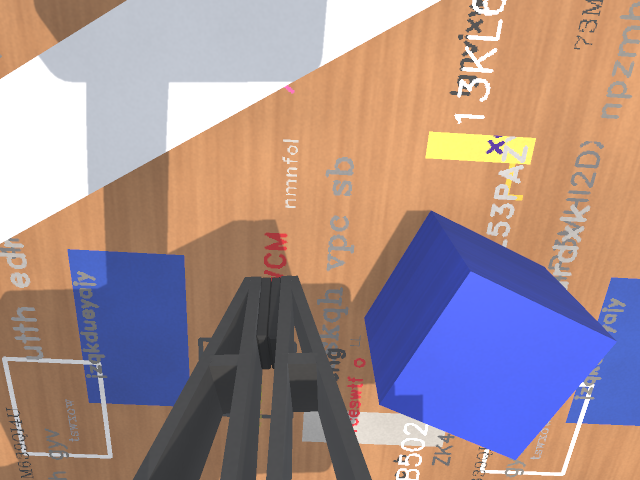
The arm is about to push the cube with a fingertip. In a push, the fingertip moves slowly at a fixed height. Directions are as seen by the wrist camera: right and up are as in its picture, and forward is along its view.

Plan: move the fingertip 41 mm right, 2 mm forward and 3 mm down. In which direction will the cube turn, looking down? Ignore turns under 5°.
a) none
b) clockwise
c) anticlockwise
b

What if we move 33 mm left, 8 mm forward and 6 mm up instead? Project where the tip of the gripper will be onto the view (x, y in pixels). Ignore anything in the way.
(130, 262)

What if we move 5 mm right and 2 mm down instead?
(295, 301)
